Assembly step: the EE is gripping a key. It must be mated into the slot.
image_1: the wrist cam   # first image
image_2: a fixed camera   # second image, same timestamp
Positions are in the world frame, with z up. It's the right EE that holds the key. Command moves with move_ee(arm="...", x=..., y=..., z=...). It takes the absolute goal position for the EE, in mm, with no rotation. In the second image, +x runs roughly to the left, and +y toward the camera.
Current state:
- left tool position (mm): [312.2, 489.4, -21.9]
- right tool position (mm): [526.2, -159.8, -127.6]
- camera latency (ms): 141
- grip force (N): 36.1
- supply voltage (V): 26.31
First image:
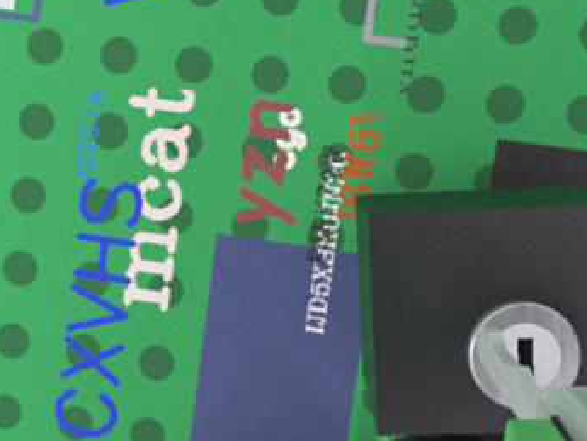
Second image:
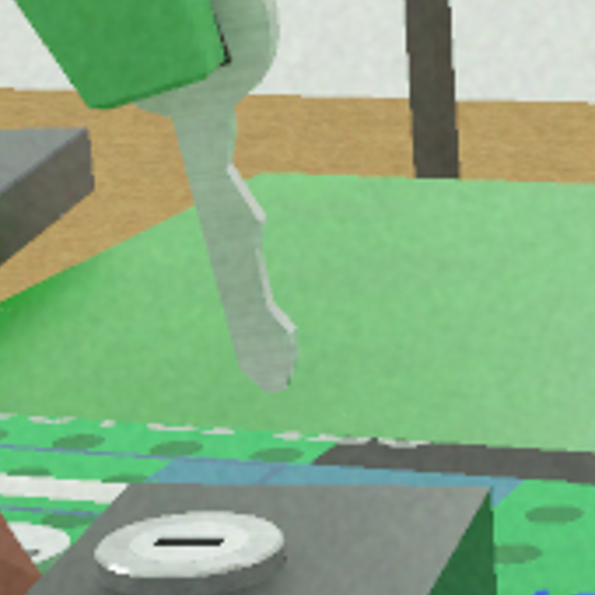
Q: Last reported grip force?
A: 36.1 N
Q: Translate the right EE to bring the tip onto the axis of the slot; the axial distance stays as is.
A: move_ee(arm="right", x=536.7, y=-151.5, z=-127.6)
